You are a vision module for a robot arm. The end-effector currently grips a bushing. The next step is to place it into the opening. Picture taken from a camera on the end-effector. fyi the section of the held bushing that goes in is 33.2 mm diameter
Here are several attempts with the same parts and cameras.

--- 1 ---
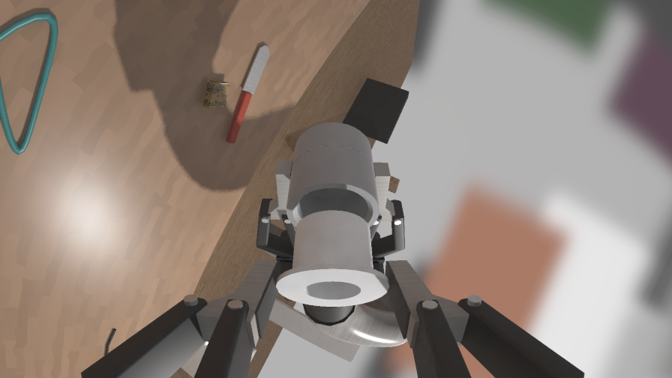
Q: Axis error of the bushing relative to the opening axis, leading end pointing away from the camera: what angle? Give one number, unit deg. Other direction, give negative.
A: 0

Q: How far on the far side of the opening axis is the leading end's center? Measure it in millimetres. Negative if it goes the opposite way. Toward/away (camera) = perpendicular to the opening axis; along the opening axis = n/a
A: 0.0

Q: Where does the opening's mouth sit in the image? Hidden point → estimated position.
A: (332, 214)

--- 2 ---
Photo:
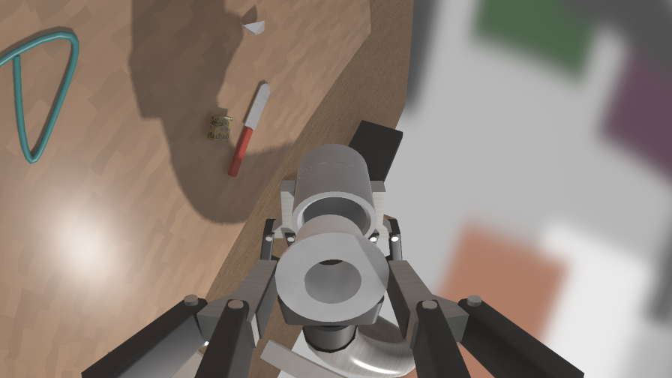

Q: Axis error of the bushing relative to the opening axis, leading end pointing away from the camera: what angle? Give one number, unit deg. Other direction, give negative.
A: 21

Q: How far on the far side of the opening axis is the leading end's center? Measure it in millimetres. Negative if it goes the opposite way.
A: 0.0

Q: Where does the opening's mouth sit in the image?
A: (334, 224)

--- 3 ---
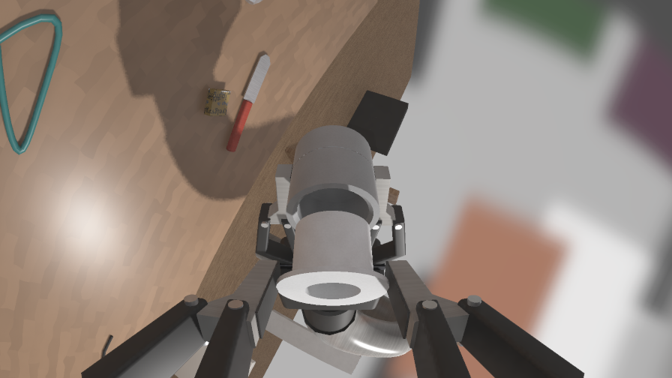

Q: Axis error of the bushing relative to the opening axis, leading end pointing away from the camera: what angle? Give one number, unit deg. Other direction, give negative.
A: -5

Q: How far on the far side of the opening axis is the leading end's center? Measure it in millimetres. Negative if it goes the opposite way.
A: 0.2

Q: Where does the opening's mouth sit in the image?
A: (333, 216)

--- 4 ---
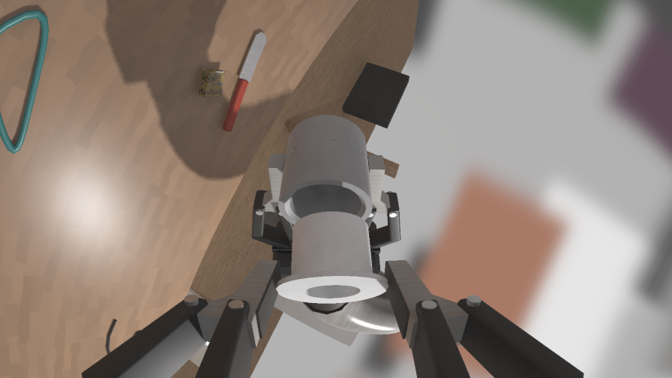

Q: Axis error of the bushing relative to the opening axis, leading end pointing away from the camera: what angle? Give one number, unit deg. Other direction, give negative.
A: -2

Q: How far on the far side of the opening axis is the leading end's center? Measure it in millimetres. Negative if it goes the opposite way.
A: 0.0

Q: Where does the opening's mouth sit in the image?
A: (325, 209)

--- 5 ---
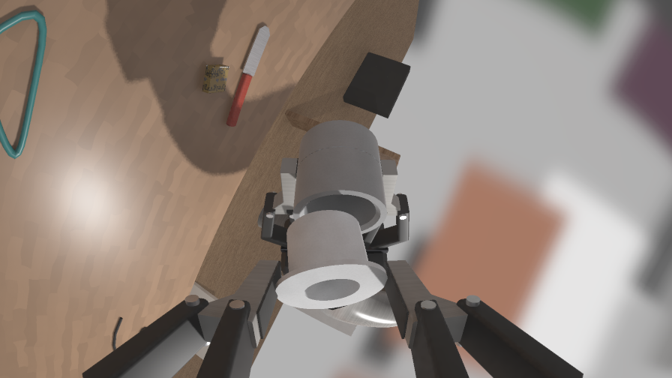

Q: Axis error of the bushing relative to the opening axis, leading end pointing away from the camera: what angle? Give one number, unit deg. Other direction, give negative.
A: 8

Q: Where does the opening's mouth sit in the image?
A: (340, 217)

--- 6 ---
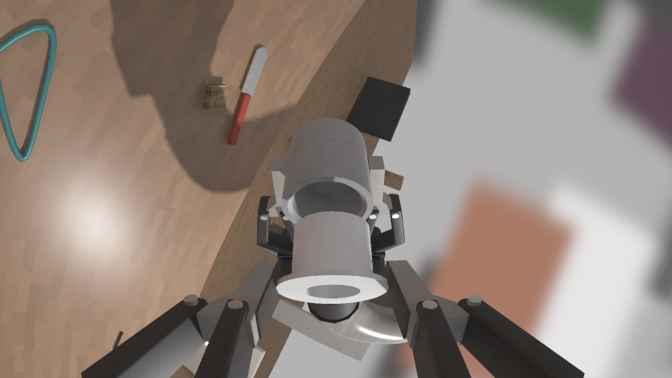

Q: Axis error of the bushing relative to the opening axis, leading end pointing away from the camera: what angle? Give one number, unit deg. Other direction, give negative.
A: -5

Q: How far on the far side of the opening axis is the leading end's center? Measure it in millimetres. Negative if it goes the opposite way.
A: -0.8

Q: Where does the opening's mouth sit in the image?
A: (327, 208)

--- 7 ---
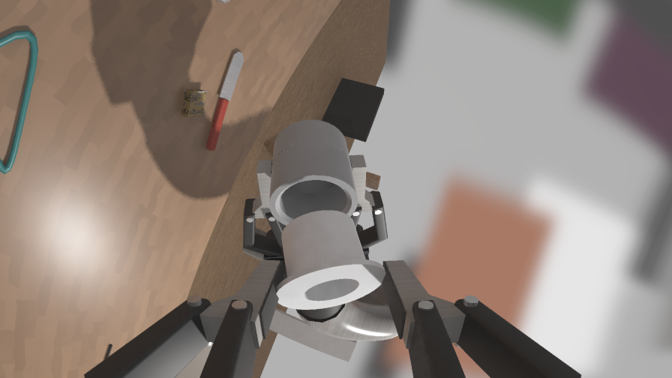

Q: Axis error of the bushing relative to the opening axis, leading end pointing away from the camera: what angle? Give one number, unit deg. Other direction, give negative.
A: 0

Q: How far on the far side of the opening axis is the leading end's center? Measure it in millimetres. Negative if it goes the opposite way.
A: -2.1

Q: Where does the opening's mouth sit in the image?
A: (313, 206)

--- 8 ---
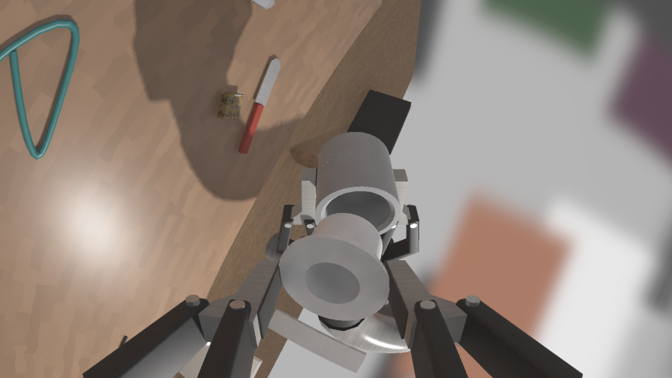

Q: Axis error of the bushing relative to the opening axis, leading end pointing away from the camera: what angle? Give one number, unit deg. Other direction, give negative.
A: 23

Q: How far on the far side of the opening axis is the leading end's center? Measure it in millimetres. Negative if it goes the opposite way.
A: -0.6

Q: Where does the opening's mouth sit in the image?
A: (358, 216)
